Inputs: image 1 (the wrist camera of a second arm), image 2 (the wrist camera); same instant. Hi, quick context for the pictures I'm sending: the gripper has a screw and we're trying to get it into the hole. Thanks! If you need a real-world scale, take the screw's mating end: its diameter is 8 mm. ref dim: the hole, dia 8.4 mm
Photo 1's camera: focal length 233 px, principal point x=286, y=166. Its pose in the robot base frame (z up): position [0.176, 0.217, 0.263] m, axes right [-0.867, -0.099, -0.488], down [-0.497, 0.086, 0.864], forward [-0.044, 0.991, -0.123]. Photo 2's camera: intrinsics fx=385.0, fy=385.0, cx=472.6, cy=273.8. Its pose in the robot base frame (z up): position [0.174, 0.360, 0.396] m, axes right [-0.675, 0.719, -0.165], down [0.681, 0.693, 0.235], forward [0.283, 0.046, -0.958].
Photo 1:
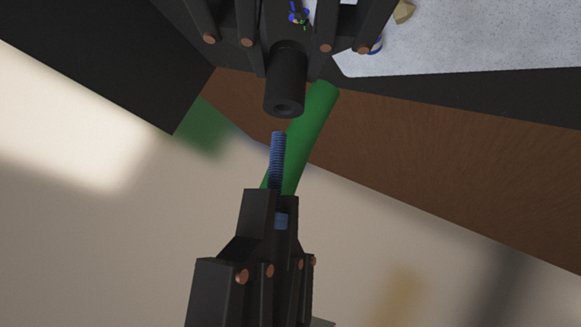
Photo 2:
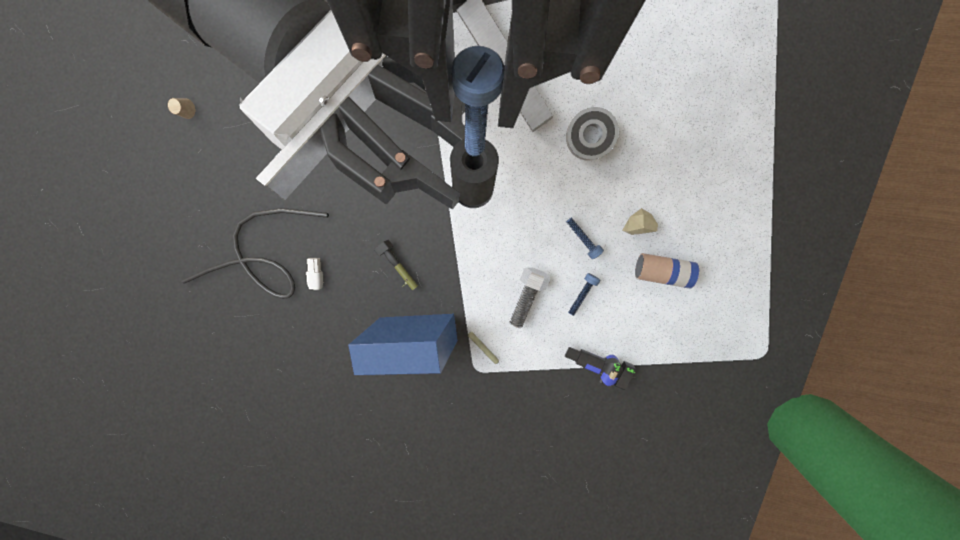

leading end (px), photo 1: x=279, y=134
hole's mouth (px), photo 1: x=283, y=109
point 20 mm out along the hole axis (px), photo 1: x=280, y=146
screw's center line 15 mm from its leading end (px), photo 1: x=276, y=162
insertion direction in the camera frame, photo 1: [0.08, -0.97, 0.24]
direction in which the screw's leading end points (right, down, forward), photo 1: [0.08, -0.97, 0.24]
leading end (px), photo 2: x=474, y=147
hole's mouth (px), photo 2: x=474, y=159
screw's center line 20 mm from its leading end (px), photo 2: x=476, y=119
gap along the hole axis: 13 mm
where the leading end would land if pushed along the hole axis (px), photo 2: x=474, y=161
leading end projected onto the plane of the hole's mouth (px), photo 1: x=281, y=110

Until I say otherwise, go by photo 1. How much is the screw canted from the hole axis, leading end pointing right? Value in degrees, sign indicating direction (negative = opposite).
0.1

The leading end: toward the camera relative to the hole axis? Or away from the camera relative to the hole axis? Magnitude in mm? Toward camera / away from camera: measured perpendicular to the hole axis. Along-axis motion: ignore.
1 mm away

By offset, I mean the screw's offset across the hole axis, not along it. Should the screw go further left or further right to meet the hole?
right

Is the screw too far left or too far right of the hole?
left
